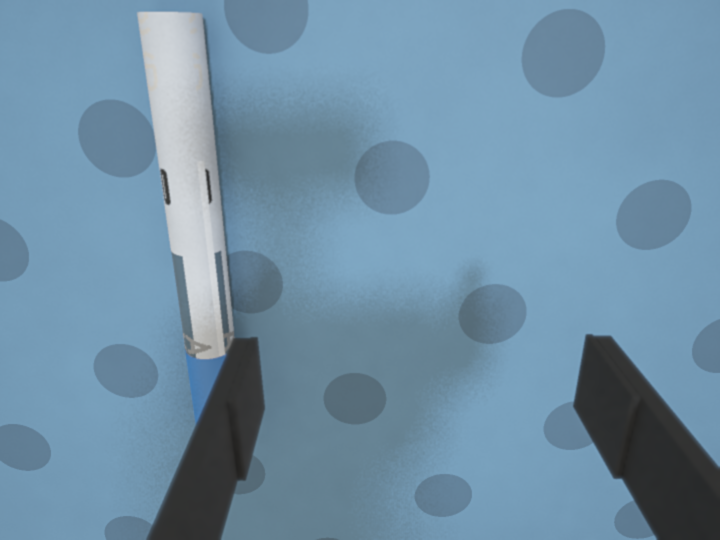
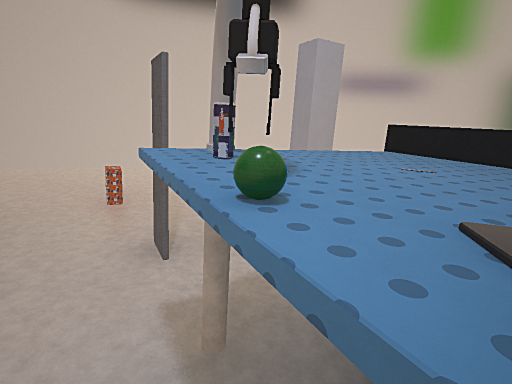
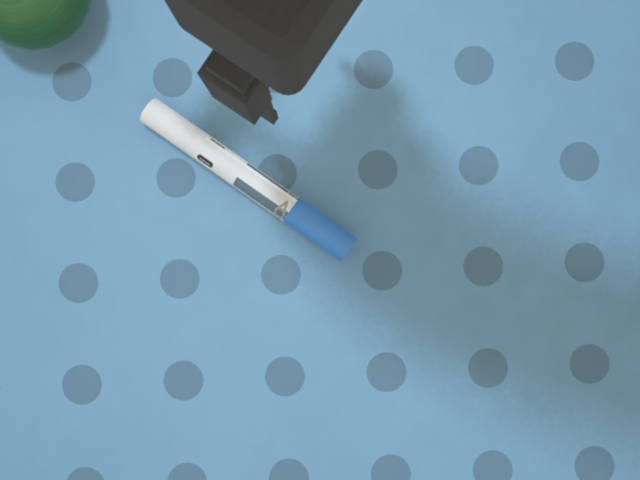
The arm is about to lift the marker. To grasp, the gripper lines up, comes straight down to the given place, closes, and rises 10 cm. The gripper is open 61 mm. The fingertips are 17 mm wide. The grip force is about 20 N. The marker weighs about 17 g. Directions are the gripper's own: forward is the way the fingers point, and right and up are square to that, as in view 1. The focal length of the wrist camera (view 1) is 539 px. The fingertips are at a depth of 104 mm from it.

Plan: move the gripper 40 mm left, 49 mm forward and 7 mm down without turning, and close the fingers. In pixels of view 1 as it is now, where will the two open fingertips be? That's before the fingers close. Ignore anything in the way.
(152, 296) and (367, 294)

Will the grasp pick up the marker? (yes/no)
no

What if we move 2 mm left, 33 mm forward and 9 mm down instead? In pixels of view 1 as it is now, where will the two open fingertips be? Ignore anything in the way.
(280, 326) and (518, 324)

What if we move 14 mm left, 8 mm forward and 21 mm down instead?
(212, 431) and (487, 430)

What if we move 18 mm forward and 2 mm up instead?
(275, 318) and (549, 316)

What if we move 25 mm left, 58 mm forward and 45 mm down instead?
(229, 388) and (417, 387)

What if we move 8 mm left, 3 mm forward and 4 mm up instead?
(223, 349) and (536, 347)

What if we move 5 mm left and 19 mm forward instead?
(252, 325) and (523, 323)

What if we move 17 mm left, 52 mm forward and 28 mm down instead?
(243, 353) and (445, 351)

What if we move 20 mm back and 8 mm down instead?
(244, 483) and (616, 482)
